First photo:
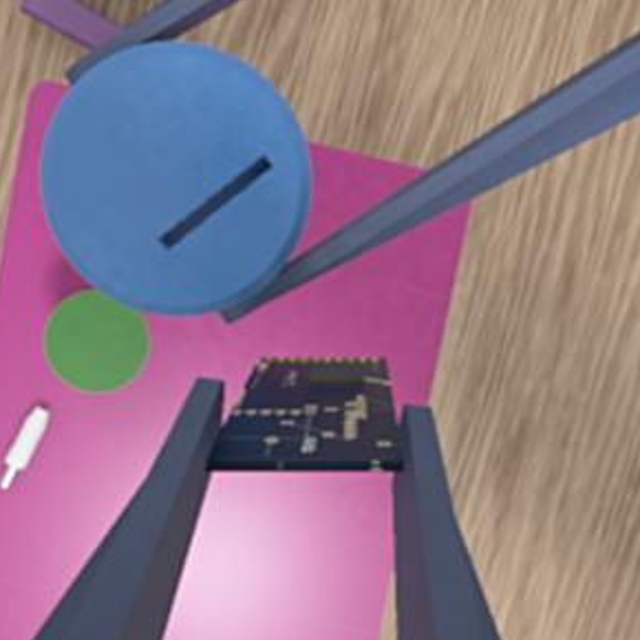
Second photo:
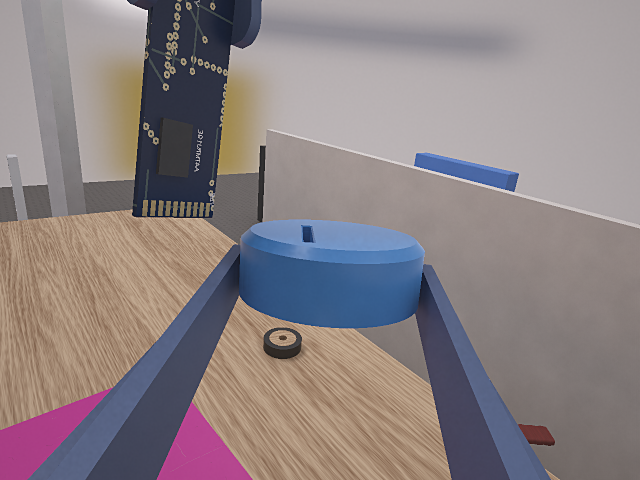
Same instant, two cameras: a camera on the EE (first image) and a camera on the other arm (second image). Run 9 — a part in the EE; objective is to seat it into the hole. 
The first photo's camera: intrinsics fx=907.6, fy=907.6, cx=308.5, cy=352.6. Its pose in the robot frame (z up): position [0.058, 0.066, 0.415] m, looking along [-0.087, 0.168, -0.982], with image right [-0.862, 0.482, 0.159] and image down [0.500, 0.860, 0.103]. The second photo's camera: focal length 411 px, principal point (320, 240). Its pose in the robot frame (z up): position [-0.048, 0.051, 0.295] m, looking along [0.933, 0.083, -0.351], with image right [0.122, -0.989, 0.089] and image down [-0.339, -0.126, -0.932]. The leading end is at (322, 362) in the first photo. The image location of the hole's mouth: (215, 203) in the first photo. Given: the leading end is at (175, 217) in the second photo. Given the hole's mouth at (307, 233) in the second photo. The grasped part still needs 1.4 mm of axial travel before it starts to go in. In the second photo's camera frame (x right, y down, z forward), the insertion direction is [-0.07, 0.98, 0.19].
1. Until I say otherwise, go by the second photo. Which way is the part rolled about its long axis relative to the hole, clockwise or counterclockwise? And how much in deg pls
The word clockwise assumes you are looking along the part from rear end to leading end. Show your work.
Across its leading end, its midline runs from (134, 216) to (210, 217)
Matched to the hole, that would run from (161, 221) to (187, 213)
So it's rolled about 37° clockwise
=> clockwise, 37°

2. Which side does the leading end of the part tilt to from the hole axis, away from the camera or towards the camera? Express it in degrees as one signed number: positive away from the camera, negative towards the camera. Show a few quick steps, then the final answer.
If it were straight, the part would be seen about 81° from end-on
It's seen about 83° from end-on
Its rear end leans 83 - 81 = 2° away from the camera, so its leading end points towards the camera
=> -2

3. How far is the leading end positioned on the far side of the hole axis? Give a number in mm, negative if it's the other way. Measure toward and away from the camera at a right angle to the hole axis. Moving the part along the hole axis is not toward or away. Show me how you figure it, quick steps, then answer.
Leading end at (175, 217), hole at (307, 233)
Gap along the axis ≈ 1.4 mm
Pushed straight in, it lands at (175, 222)
Its miss has a component of 4.5 px away from the camera
Scale that way ≈ 0.7 px/mm
Offset = 4.5 / 0.7 = 6.4 mm
=> +6.4

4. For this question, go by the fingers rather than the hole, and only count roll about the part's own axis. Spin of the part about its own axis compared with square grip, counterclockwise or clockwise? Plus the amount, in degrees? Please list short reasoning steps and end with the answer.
Across its leading end, its midline runs from (134, 216) to (210, 217)
Square in the fingers, that would run from (130, 215) to (213, 218)
So it's rolled about 8° counterclockwise
=> counterclockwise, 8°

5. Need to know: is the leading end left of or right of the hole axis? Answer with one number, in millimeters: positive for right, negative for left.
-31.8

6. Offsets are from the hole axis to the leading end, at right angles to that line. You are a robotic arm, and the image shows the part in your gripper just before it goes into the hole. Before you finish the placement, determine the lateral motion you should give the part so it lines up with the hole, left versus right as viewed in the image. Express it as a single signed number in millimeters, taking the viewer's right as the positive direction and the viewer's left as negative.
+31.8 mm
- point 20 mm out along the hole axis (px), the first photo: (206, 210)
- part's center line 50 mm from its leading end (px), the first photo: (307, 445)
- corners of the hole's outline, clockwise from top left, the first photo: (159, 239), (264, 155), (273, 166), (167, 250)
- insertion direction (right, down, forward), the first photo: [-0.03, -0.21, 0.98]
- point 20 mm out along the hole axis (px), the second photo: (313, 149)
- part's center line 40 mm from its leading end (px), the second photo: (191, 46)
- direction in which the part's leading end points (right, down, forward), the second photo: [-0.14, 0.98, 0.14]
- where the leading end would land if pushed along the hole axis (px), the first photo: (322, 360)

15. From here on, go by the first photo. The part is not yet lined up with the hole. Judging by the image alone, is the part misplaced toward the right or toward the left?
Toward the right

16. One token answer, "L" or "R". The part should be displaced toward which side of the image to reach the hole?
L
